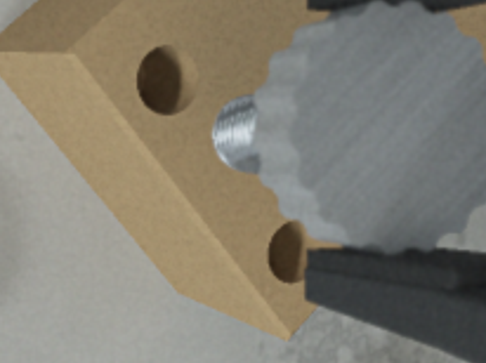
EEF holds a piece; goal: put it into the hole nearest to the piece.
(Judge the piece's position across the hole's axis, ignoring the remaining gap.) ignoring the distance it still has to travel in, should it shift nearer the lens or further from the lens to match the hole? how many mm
further from the lens, 7.1 mm
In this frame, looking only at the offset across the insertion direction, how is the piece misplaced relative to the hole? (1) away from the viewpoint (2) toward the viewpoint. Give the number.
2
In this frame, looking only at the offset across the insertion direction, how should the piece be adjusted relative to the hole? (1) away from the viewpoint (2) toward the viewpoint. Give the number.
1
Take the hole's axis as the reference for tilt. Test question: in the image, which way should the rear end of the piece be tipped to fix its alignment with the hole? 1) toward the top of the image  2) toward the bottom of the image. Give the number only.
2
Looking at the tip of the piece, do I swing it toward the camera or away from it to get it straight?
Toward
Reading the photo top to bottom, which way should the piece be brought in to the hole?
Toward the top
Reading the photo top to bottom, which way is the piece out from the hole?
Toward the bottom
